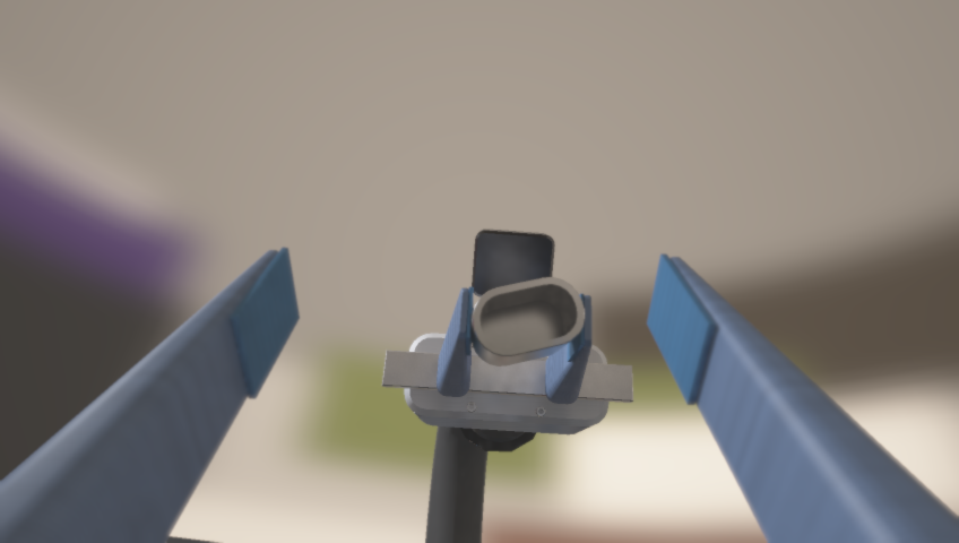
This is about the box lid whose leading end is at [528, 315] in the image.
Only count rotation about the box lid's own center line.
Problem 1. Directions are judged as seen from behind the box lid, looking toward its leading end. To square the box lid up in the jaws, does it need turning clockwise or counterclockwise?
Counterclockwise
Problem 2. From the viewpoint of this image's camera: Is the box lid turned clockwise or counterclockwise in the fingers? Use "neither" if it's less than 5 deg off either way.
Counterclockwise
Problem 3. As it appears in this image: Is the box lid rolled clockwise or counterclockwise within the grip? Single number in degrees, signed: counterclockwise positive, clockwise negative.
+17
